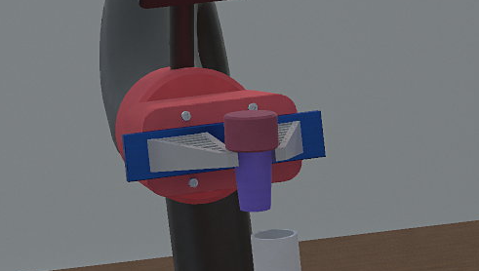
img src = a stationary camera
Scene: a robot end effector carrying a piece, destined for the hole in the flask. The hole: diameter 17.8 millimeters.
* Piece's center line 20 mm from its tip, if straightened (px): (250, 164)
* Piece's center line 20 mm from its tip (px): (253, 164)
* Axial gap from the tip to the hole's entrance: 13.3 mm
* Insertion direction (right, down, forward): [0.11, 0.99, 0.04]
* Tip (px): (255, 208)
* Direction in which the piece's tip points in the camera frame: [0.06, 1.00, 0.07]
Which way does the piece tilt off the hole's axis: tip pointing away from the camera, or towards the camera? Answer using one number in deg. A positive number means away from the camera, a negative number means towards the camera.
2
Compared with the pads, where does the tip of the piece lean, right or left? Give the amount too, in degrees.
2° left
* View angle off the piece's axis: 77°
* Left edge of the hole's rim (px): (254, 235)
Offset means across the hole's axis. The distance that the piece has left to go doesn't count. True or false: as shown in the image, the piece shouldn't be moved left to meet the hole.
True
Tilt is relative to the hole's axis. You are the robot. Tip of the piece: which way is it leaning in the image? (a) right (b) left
b
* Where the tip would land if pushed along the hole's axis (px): (258, 237)
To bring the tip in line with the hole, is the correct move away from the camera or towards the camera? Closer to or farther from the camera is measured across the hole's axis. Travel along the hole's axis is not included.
Away
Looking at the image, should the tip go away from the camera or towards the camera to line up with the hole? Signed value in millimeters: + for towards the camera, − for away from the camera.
-4.5
